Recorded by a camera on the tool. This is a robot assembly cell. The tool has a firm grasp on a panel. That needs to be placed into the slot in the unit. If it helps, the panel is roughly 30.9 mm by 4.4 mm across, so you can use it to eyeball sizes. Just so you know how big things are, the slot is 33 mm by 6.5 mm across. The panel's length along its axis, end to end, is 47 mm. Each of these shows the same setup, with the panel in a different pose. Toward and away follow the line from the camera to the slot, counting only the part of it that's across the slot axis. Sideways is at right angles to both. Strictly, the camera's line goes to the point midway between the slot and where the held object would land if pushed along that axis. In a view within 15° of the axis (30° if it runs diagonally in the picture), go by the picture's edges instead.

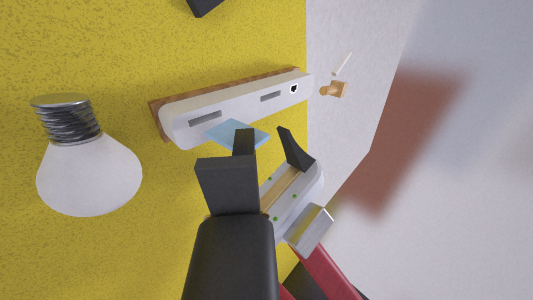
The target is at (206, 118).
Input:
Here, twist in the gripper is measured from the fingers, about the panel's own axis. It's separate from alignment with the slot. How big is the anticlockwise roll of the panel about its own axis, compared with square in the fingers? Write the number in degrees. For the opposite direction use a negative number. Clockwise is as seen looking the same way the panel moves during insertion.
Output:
0
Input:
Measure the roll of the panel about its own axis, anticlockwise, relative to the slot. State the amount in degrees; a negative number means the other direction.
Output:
+3
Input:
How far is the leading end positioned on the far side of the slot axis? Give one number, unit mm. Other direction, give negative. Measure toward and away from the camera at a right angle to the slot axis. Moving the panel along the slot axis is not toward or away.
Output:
+6.3
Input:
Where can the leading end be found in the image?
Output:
(218, 126)

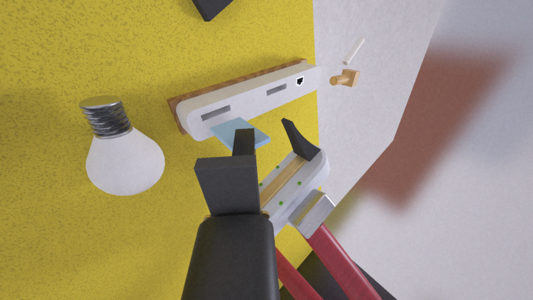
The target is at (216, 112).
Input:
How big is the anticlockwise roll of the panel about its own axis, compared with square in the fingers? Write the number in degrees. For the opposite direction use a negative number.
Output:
0
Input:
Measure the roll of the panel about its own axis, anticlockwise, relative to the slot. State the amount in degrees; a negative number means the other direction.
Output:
-2
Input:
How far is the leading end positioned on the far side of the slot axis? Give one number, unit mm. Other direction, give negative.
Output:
-3.2
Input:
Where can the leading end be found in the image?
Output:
(225, 124)

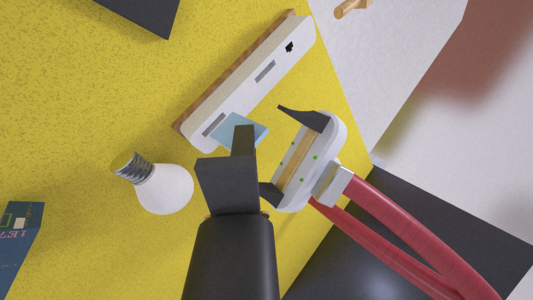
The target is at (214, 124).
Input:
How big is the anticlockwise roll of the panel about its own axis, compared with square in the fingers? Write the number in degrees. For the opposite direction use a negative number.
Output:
+25
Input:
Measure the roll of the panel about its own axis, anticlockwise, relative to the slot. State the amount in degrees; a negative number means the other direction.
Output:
-4
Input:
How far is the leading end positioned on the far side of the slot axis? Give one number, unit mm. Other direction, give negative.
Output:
-14.5
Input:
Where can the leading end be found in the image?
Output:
(222, 125)

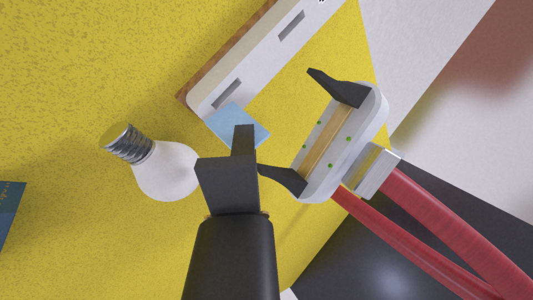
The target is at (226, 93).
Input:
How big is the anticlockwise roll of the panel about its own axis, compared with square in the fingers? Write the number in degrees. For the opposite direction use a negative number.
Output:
+19
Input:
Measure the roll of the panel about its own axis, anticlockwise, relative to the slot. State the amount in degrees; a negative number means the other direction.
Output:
-15
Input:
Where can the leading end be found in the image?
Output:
(219, 112)

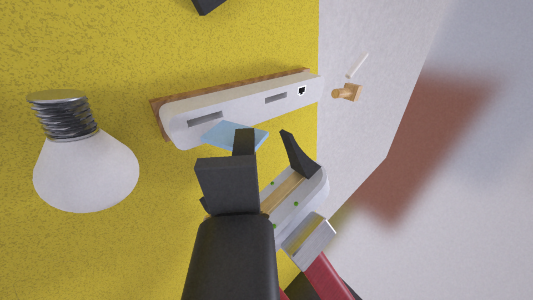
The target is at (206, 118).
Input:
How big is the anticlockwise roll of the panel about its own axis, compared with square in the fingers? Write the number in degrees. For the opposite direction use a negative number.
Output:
0
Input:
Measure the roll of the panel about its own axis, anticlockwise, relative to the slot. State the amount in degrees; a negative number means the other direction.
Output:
+3
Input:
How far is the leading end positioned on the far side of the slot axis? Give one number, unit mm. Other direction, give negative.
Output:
+4.8
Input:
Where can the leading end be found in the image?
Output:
(212, 129)

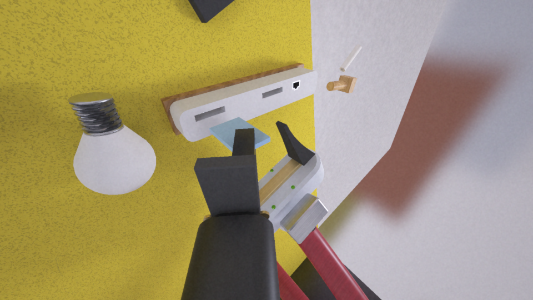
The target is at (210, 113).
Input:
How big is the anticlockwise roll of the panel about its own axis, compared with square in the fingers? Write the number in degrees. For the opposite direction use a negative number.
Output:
0
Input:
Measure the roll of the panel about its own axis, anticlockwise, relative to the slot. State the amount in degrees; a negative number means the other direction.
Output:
0
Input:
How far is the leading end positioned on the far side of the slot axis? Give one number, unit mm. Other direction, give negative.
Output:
0.0
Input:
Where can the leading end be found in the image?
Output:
(225, 124)

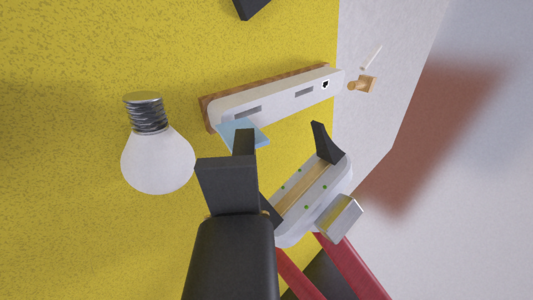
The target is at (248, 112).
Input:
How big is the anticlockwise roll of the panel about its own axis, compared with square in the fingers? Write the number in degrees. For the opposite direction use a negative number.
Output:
0
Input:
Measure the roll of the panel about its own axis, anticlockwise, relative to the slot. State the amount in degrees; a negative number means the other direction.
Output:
0
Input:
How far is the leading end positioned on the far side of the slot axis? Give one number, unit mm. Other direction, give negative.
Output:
-15.1
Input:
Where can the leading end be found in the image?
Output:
(231, 122)

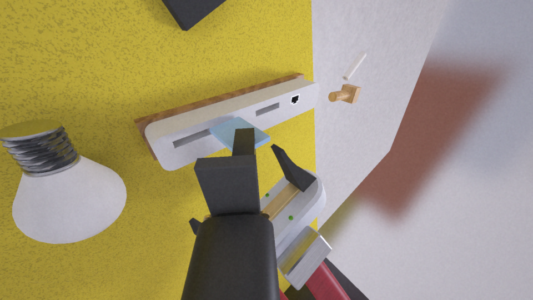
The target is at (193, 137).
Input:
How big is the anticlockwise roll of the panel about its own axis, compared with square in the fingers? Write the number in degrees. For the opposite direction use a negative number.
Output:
+2
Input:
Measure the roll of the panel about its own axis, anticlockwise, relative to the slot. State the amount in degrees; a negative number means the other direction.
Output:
+3
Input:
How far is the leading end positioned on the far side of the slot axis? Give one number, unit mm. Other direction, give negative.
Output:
+12.4
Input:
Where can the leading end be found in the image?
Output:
(224, 124)
